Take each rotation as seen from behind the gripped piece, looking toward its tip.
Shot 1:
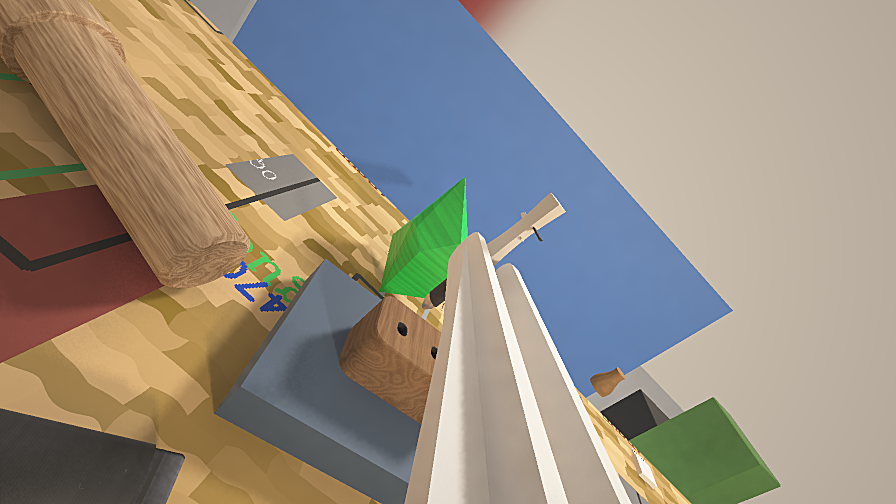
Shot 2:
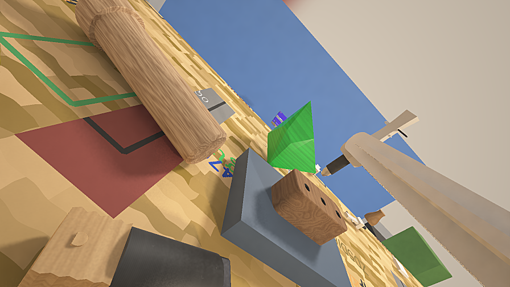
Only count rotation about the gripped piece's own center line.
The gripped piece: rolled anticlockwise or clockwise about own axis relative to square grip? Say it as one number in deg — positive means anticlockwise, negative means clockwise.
17
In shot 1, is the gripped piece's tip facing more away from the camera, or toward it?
Away
